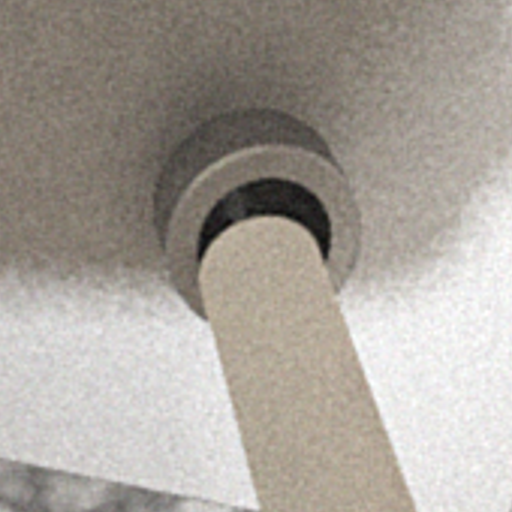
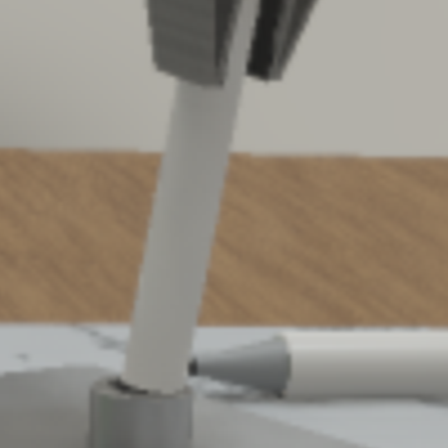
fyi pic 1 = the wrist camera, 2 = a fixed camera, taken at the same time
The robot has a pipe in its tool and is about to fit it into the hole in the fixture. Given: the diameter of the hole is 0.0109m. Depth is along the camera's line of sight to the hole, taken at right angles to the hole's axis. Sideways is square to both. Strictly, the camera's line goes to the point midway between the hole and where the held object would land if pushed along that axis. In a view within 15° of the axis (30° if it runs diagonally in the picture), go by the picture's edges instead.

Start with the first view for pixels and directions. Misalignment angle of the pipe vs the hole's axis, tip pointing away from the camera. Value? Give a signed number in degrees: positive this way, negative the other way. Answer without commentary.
-8
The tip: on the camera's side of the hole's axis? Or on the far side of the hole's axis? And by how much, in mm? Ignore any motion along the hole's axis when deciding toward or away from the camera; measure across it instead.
Far side, 1.7 mm
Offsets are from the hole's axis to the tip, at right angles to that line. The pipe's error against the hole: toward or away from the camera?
Away
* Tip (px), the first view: (259, 271)
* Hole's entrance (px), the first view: (264, 243)
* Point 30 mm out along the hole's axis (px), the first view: (331, 402)
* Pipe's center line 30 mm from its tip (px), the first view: (329, 488)
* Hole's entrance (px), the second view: (142, 385)
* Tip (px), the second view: (152, 383)
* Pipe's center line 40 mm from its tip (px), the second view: (201, 129)
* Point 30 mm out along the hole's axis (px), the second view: (153, 191)
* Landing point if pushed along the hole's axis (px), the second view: (152, 388)
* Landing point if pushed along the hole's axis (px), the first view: (258, 268)
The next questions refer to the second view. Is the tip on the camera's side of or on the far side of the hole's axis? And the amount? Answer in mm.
Camera's side, 1.4 mm
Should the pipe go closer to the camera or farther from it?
Farther
